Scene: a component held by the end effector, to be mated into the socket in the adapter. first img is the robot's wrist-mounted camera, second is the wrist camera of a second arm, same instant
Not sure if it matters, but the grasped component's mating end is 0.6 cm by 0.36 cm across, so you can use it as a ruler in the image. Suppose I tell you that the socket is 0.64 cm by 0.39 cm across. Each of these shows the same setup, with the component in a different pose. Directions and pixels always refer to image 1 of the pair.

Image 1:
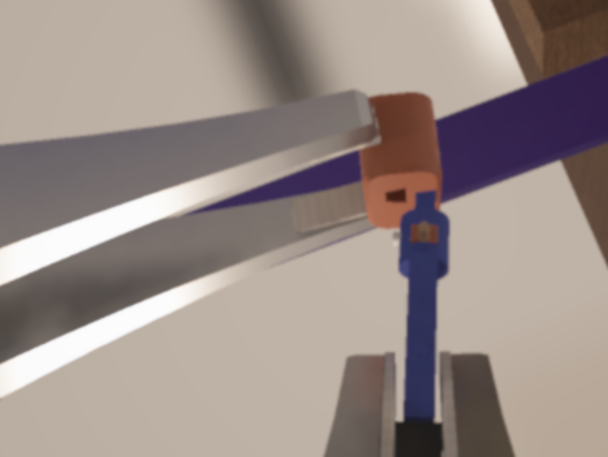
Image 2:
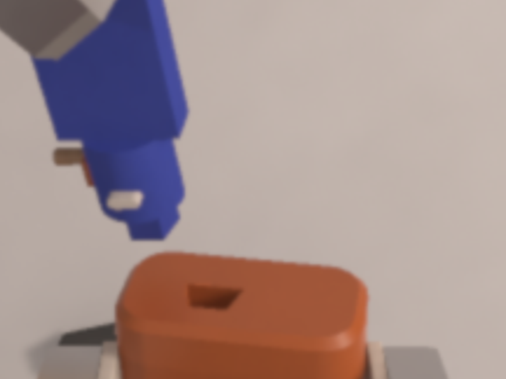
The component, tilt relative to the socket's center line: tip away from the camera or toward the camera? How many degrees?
away, 7 degrees
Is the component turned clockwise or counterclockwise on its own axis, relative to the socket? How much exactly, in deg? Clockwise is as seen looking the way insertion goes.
0 degrees
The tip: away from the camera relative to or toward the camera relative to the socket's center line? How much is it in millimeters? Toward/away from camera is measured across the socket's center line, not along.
toward, 7 mm
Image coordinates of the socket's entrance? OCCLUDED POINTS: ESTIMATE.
[396, 196]
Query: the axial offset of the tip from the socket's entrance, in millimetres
4 mm

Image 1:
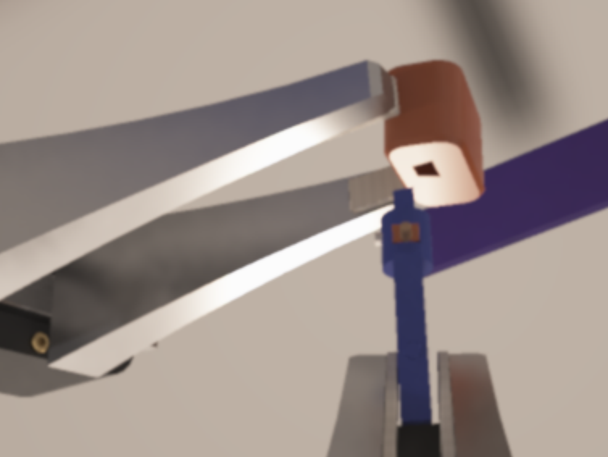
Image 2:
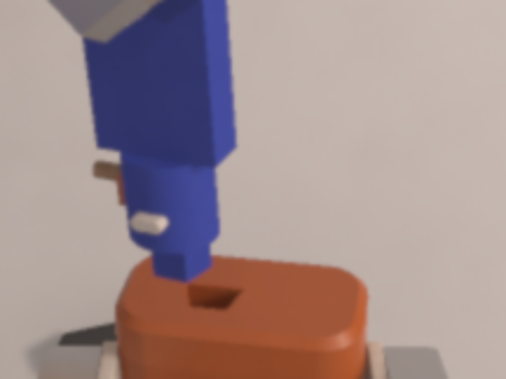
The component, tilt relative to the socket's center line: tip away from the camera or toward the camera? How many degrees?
away, 4 degrees
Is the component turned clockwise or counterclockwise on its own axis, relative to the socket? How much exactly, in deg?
clockwise, 14 degrees
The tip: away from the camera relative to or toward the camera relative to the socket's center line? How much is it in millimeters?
toward, 2 mm
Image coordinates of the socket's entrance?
[425, 170]
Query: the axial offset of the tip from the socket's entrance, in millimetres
6 mm
